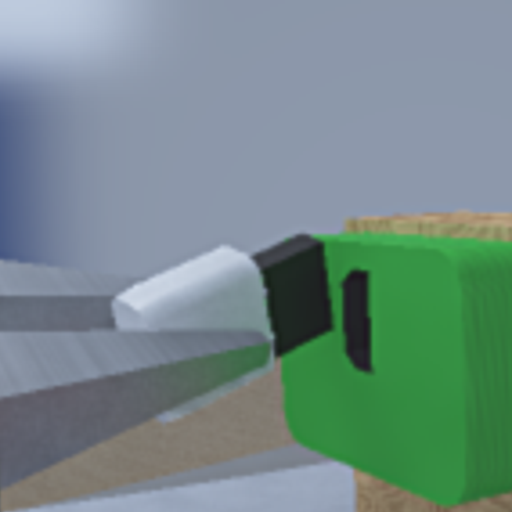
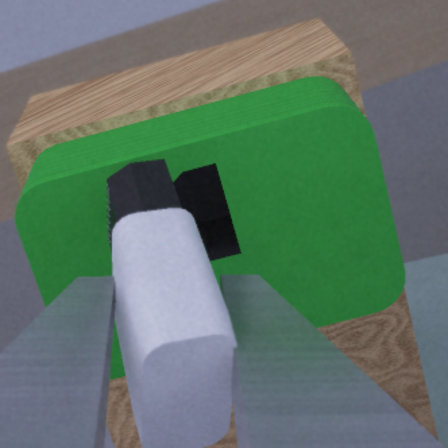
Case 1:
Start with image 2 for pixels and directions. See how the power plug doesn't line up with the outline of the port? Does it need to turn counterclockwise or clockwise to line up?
counterclockwise

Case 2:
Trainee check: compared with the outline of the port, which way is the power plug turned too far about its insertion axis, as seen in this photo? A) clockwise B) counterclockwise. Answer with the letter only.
A

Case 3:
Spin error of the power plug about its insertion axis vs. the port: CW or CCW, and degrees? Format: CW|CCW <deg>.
CW 15

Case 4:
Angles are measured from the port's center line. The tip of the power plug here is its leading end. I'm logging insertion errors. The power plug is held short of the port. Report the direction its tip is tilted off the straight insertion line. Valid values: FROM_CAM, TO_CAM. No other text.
TO_CAM

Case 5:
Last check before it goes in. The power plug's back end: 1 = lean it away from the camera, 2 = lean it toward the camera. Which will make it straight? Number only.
2

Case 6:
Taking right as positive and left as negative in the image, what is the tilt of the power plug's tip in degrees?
-11°

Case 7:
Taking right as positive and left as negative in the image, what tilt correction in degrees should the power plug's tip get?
11°

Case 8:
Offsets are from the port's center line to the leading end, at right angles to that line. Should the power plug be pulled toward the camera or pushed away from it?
pushed

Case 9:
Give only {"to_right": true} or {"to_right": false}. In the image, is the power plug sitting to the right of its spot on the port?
{"to_right": false}

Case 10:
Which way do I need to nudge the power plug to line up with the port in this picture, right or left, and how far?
Right, 14 mm

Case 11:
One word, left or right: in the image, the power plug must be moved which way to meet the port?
right
